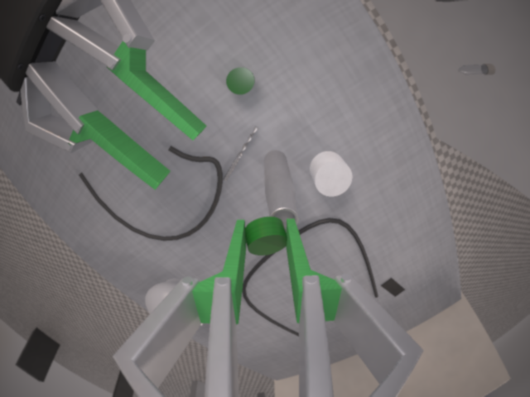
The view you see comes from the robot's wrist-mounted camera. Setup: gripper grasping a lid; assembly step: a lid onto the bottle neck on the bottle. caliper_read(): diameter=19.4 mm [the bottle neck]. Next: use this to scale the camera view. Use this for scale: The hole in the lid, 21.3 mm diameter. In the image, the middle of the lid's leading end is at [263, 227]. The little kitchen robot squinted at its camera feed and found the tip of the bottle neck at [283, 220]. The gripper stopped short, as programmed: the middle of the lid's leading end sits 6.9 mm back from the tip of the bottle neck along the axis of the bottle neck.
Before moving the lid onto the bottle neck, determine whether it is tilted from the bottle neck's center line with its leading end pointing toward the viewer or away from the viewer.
toward

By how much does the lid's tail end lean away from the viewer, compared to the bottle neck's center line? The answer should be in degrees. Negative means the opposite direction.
23

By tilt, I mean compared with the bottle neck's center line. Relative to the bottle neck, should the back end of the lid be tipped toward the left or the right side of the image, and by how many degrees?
Toward the left side, 9 degrees
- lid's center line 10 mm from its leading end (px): [267, 241]
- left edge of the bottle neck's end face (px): [269, 221]
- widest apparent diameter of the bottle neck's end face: 29 px
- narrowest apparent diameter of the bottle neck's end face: 24 px
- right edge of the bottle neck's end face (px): [298, 219]
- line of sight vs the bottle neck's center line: 35°
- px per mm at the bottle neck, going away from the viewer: 1.2
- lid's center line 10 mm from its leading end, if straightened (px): [264, 237]
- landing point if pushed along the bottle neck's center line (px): [263, 221]
